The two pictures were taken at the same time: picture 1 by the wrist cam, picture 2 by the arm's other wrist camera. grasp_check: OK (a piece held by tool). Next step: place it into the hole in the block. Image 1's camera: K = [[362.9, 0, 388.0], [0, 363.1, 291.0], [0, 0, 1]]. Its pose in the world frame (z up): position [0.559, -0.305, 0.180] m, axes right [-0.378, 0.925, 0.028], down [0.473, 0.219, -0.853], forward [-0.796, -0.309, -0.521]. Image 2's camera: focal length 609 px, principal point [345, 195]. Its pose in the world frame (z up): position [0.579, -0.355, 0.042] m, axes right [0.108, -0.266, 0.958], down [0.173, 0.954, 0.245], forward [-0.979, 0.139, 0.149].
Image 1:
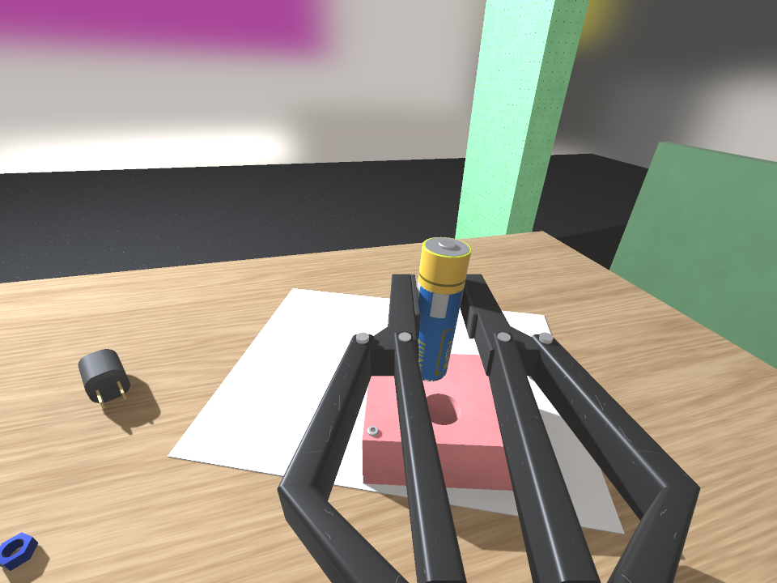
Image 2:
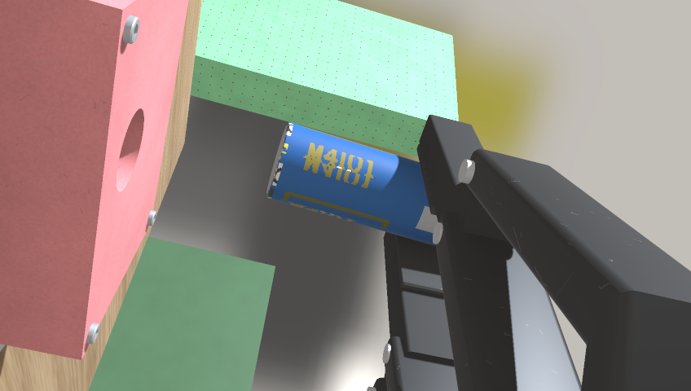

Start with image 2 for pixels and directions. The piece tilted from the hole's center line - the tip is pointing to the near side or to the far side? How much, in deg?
1.1 deg to the near side
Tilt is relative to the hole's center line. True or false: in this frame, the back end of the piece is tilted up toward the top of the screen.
False
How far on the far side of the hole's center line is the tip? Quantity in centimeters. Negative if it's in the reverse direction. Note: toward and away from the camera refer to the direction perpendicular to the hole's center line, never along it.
-1.16
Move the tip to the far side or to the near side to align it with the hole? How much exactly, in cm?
1.16 cm to the far side
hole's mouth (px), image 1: [441, 408]
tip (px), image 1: [427, 367]
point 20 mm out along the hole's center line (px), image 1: [444, 384]
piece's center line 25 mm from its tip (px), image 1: [433, 329]
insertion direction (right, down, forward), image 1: [-0.03, 0.85, 0.52]
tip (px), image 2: [276, 159]
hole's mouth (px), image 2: [130, 150]
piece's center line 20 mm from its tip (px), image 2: [347, 180]
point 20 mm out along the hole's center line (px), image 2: [203, 168]
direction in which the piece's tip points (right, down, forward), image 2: [-0.95, -0.28, -0.17]
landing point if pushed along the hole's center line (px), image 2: [128, 120]
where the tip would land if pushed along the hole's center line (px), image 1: [421, 416]
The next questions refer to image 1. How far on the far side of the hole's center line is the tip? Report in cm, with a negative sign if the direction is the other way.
-0.87
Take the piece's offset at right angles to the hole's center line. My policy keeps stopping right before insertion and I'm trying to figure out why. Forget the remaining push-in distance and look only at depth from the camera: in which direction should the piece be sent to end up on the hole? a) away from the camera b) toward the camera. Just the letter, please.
a
